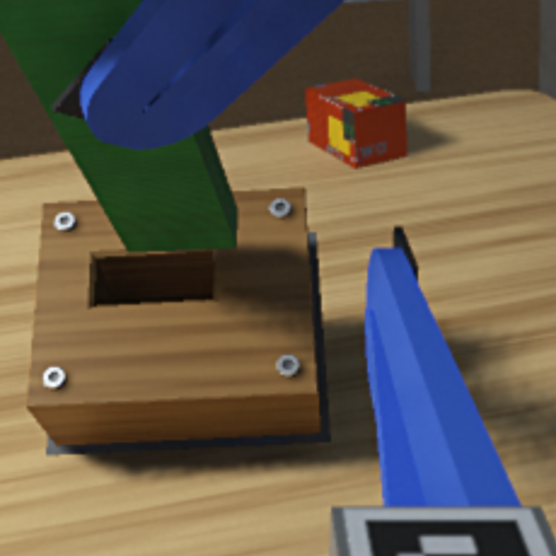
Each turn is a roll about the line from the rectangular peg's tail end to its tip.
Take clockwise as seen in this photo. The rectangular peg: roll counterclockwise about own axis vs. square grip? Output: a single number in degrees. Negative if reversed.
-21
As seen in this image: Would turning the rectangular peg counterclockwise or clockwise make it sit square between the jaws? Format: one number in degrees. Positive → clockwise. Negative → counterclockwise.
-21
